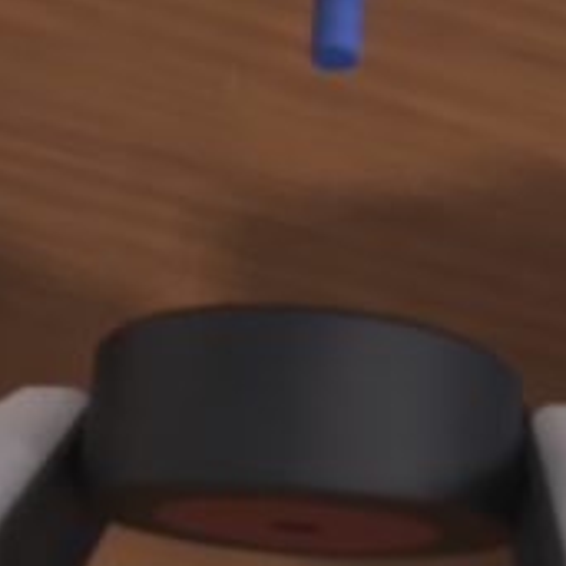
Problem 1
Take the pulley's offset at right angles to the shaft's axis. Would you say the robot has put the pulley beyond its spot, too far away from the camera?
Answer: Yes
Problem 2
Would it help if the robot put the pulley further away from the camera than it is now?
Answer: No
